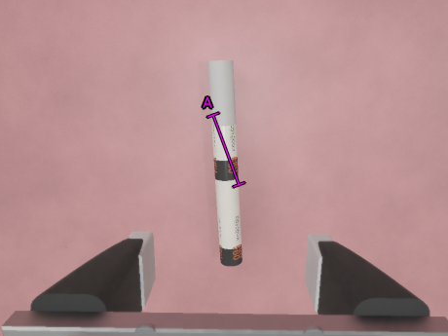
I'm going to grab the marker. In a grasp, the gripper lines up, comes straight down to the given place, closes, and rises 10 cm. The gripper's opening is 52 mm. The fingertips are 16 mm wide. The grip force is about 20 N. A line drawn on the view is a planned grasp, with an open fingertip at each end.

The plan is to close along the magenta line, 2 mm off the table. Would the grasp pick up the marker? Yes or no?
No
